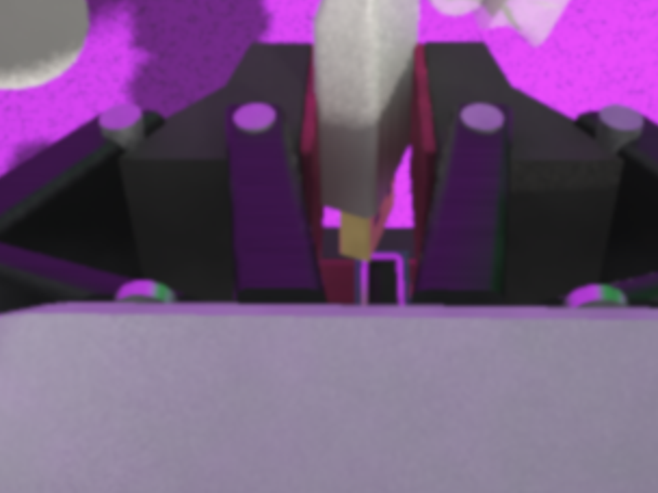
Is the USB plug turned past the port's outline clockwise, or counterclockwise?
clockwise
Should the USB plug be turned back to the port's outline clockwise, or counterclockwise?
counterclockwise
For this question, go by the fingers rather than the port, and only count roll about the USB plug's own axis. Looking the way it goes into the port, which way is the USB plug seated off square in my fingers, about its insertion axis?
Clockwise
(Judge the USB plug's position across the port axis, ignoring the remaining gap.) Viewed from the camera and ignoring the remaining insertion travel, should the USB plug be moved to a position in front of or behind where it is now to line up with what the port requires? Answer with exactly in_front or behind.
in_front
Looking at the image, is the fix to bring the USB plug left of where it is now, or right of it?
The fix is to bring it right.
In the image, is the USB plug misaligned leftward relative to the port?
Yes
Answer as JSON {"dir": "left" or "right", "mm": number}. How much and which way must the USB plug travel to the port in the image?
{"dir": "right", "mm": 2.2}
